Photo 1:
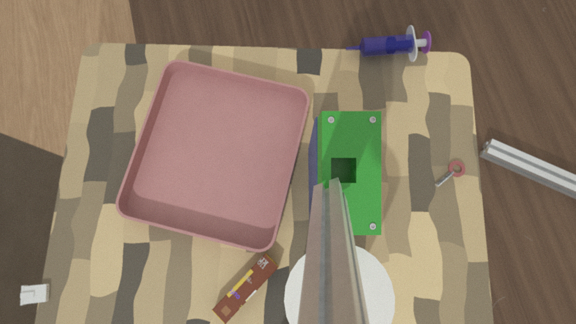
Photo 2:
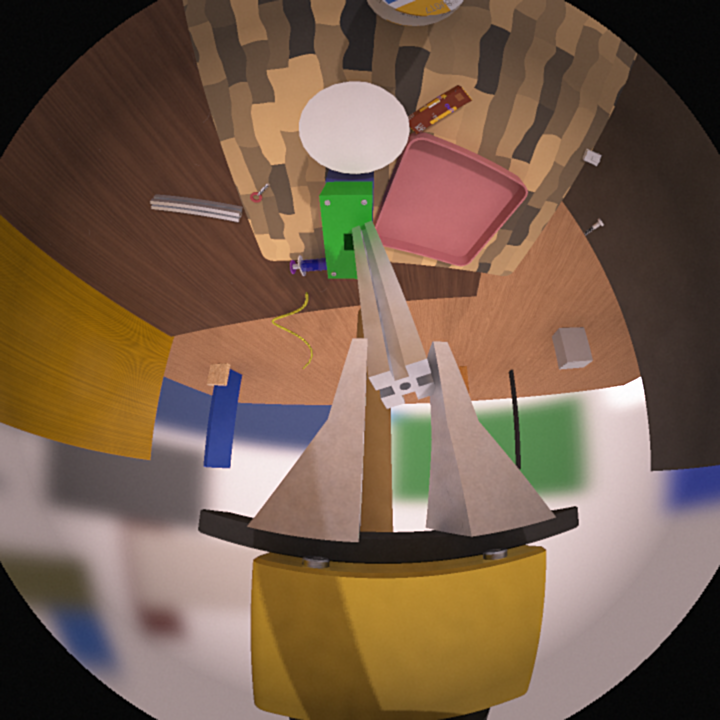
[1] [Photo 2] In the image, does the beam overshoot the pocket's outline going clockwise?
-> No.
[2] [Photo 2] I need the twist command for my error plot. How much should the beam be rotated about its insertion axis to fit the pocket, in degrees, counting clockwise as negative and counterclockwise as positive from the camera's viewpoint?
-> -22°
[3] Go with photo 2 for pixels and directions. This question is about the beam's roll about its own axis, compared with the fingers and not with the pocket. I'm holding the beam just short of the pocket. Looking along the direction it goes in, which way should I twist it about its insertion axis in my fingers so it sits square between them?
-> Clockwise
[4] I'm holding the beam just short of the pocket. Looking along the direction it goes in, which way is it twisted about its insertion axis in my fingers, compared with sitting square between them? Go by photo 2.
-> Counterclockwise
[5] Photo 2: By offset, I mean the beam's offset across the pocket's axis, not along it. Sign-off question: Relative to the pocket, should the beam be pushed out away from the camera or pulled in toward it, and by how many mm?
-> Out away from the camera, 13.9 mm
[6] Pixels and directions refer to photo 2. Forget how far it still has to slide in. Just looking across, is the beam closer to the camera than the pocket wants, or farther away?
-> closer
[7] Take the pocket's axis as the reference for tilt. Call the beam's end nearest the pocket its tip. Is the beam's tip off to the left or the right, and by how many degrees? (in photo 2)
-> The left, 5°
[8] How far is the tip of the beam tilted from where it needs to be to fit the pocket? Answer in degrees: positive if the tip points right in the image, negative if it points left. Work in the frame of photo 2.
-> -5°
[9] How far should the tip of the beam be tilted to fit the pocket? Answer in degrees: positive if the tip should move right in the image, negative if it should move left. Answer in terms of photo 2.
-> +5°
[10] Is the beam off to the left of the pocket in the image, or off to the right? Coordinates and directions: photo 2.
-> It's off to the right.
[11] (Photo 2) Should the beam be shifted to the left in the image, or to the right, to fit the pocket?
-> It should be shifted to the left.
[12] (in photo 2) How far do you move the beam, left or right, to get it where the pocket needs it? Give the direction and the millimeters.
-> 8.0 mm left
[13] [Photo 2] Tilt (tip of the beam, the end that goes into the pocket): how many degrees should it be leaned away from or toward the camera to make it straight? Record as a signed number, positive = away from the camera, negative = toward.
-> -13°
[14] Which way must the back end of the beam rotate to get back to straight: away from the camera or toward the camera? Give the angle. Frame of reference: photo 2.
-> Away from the camera, 13°
